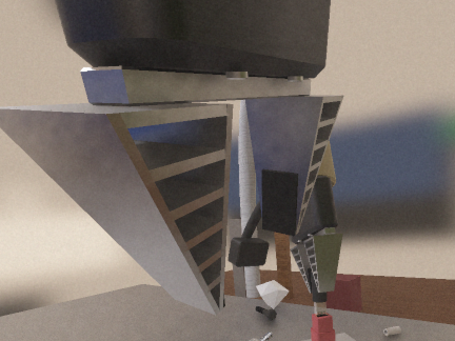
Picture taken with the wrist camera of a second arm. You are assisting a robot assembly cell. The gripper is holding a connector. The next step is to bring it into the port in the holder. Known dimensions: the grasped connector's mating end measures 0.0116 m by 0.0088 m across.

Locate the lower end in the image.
(320, 313)
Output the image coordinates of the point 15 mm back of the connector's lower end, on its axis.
(319, 300)
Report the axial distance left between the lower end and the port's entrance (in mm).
1.9
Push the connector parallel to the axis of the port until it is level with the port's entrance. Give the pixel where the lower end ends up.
(320, 315)
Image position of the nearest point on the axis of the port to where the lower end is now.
(321, 313)
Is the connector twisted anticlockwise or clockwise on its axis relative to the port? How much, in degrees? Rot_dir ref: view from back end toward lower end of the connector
Hard to tell from this view: somewhere between 8° clockwise and 38° anticlockwise. A closer look or another angle would help.
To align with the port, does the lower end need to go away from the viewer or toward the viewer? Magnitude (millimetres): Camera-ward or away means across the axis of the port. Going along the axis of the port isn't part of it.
Can't tell exactly from this view: somewhere between 6.0 mm toward and 10.0 mm away. A closer look or another angle would help.
